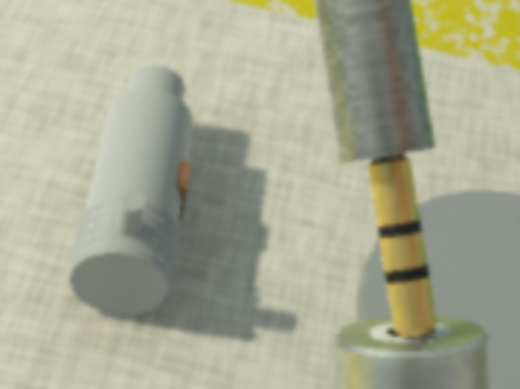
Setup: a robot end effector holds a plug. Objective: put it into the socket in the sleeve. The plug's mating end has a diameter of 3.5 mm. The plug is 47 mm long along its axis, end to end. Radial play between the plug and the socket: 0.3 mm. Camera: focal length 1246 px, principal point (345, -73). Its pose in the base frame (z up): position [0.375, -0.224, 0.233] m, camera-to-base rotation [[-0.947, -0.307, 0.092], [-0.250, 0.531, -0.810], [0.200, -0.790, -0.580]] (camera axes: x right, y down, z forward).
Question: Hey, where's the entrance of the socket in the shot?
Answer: (410, 332)
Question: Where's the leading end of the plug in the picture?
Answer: (416, 333)
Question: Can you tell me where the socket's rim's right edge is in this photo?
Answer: (436, 331)
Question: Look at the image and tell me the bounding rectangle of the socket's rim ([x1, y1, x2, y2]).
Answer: [385, 325, 436, 338]
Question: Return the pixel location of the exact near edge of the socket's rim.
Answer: (410, 338)
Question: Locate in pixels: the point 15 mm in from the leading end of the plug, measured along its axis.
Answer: (385, 143)
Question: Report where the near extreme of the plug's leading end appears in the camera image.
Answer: (416, 336)
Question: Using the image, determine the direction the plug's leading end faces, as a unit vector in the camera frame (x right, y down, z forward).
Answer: [0.16, 0.97, -0.18]
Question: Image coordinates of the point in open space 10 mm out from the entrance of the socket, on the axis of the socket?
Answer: (406, 206)
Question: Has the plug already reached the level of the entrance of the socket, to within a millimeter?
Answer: Yes
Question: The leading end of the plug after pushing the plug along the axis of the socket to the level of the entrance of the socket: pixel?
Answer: (417, 338)
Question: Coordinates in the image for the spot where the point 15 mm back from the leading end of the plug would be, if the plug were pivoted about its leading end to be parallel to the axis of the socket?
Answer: (410, 142)
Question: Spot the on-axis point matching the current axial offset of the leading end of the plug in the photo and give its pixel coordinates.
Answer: (410, 327)
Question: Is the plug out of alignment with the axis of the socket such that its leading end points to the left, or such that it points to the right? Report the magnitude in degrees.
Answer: 8° right
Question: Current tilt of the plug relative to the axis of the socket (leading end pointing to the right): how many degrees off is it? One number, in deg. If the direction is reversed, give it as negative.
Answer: 8
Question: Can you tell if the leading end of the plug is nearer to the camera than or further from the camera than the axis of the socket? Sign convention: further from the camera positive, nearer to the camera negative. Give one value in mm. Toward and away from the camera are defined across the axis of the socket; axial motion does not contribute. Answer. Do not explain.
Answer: -2
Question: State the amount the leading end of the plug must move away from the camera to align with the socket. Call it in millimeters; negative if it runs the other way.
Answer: 2
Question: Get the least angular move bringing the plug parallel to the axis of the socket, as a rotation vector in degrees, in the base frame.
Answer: [-5, -7, -3]
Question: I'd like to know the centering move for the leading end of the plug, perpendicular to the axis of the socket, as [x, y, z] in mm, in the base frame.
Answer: [0.5, -1.5, -1.5]
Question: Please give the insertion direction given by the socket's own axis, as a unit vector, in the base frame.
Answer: [-0.34, 0.59, -0.73]
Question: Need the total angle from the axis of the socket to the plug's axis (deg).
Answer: 9
